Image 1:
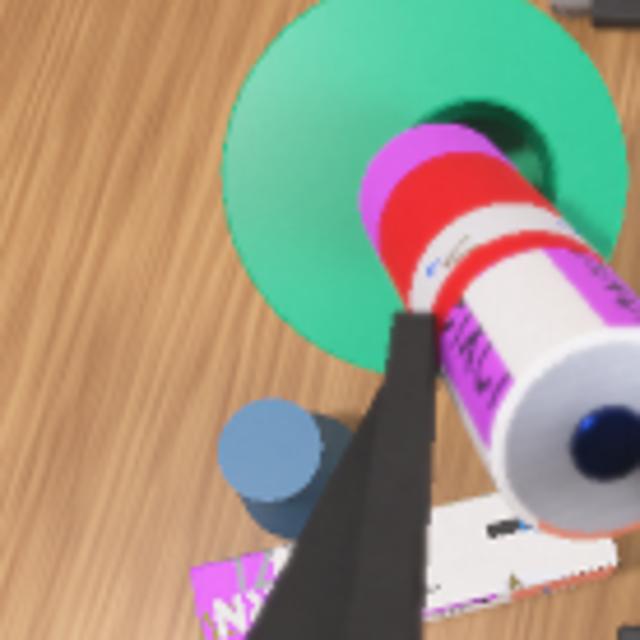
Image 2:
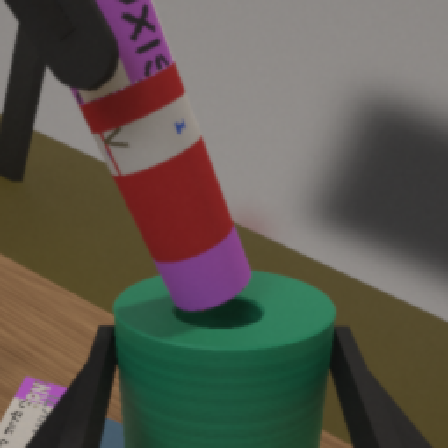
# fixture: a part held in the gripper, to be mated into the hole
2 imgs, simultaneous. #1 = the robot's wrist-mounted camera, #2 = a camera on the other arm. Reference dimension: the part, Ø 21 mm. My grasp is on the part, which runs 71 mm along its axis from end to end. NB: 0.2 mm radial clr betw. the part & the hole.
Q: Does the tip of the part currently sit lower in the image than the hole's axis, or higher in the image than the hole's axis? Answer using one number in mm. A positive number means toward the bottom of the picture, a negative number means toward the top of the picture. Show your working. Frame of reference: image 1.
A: Tip at (436, 197), hole at (476, 178)
Gap along the axis ≈ 4.0 mm
Pushed straight in, it lands at (436, 198)
Its miss has a component of 19.6 px toward the bottom of the picture
Scale that way ≈ 7.2 px/mm
Offset = 19.6 / 7.2 = 2.7 mm
Answer: +2.7
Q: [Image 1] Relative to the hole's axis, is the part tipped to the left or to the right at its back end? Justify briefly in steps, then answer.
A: Tip at (436, 197)
50 mm back along its center line: (541, 347)
If it were straight, that would be at (420, 189)
The difference has a component of 121.5 px to the right
At about 10.14 px/mm, that's 121.5 / 10.14 = 12.0 mm
Its back end leans asin(12.0 / 50) = 14° that way, so its tip points to the left
Answer: right
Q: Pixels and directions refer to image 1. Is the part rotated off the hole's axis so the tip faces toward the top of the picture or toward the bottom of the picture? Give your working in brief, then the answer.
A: Tip at (436, 197)
50 mm back along its center line: (541, 347)
If it were straight, that would be at (420, 189)
The difference has a component of 159.3 px toward the bottom of the picture
At about 10.07 px/mm, that's 159.3 / 10.07 = 15.8 mm
Its back end leans asin(15.8 / 50) = 18° that way, so its tip points toward the top of the picture
Answer: up
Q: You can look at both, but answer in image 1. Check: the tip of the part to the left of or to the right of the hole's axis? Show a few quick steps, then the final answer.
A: Tip at (436, 197), hole at (476, 178)
Gap along the axis ≈ 4.0 mm
Pushed straight in, it lands at (436, 198)
Its miss has a component of 39.8 px to the left
Scale that way ≈ 7.22 px/mm
Offset = 39.8 / 7.22 = 5.5 mm
Answer: left
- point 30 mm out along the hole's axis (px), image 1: (477, 170)
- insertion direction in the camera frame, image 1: [-0.02, -0.07, 1.00]
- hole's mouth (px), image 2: (218, 309)
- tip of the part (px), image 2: (212, 286)
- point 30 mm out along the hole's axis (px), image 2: (220, 183)
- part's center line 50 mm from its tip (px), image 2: (125, 80)
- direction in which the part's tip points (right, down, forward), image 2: [0.35, 0.77, 0.53]
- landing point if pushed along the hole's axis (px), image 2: (211, 301)
